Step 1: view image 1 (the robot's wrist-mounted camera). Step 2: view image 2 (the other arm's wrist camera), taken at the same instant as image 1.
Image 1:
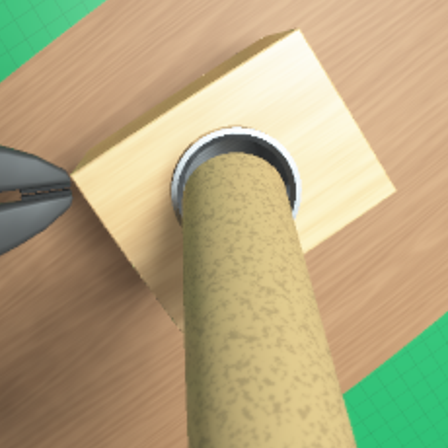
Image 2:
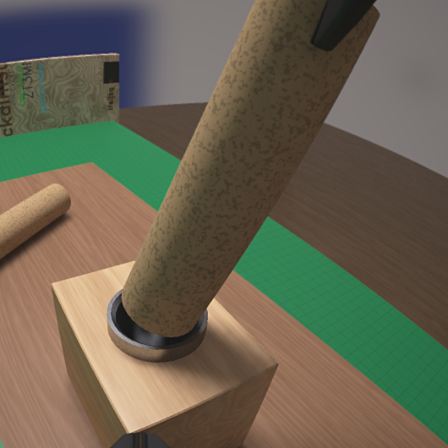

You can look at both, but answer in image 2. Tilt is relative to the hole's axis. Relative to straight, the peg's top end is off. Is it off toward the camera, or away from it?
toward
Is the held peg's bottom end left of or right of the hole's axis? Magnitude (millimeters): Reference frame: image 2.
Right, 0.8 mm
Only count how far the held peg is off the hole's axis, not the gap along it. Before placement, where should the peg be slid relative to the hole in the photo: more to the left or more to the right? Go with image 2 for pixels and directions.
It should be slid more to the left.
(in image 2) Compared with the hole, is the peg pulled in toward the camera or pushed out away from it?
Pulled in
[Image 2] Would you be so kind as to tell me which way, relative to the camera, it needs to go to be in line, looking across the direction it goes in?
Away from the camera
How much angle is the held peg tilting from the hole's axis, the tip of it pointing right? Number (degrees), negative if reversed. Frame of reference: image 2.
-19.2
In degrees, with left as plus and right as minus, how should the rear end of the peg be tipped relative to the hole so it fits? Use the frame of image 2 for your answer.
+19.2°
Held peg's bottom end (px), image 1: (234, 199)
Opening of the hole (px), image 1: (237, 193)
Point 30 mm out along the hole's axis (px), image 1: (251, 213)
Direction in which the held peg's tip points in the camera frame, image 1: [-0.14, -0.42, 0.90]
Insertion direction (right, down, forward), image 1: [-0.21, -0.10, 0.97]
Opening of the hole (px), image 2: (157, 311)
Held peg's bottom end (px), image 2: (160, 304)
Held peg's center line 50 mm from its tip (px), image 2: (219, 198)
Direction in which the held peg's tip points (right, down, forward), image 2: [-0.34, 0.75, 0.57]
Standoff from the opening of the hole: 5.3 mm
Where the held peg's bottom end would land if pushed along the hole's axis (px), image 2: (159, 314)
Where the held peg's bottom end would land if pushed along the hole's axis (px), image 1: (232, 196)
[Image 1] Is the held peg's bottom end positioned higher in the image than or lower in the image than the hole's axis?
Lower
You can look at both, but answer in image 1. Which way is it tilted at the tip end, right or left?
right
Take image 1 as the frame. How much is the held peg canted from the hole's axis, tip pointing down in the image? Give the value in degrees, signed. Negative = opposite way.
-19.2
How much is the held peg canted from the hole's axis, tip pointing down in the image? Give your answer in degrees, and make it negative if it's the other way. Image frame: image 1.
-19.2
